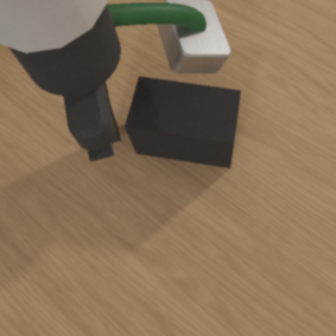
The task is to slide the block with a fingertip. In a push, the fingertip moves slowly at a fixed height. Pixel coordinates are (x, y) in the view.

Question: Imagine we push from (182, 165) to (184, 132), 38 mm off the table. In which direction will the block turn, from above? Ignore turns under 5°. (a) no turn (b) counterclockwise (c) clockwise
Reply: a

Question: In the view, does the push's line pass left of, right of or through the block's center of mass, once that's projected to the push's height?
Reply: Through it

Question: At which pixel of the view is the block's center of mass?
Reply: (186, 123)

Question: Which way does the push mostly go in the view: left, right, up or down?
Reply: up
